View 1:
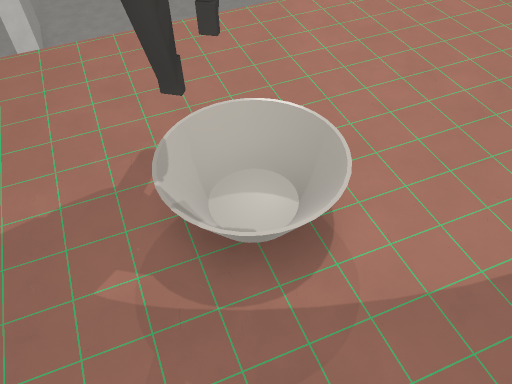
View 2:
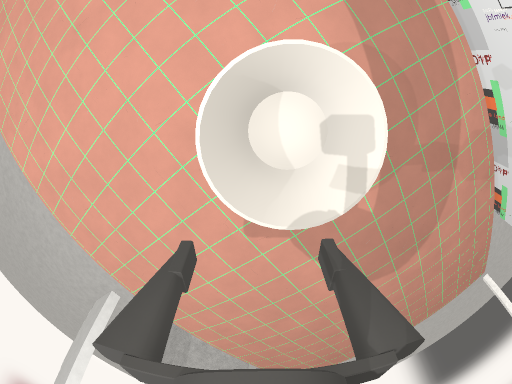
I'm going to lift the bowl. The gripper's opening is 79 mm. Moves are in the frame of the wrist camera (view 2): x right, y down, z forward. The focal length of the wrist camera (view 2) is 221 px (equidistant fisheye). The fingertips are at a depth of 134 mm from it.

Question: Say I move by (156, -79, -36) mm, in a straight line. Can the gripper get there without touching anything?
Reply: Yes.
